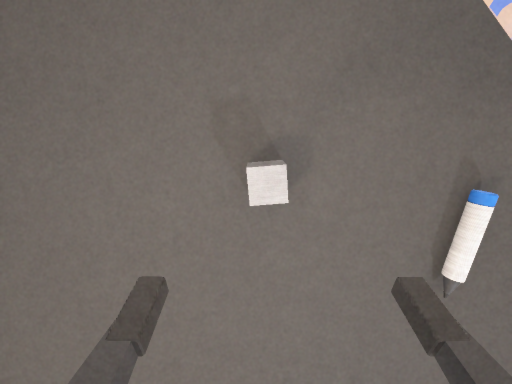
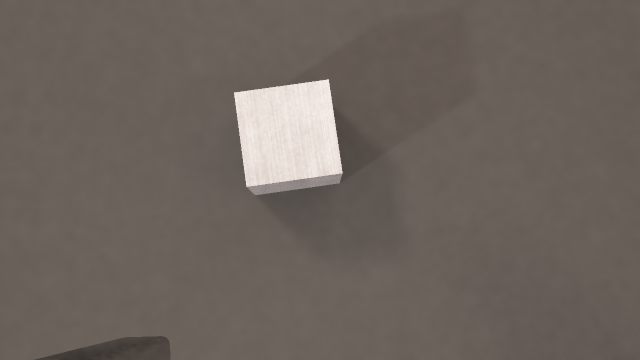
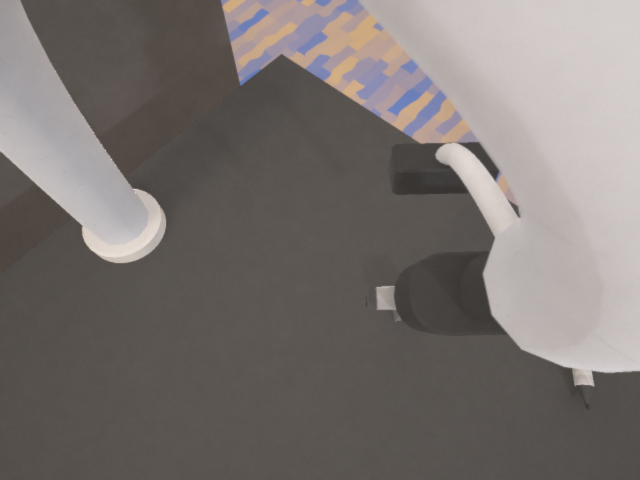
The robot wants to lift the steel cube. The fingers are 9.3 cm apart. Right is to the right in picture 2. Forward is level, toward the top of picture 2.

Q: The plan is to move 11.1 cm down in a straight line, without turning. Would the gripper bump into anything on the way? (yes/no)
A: yes
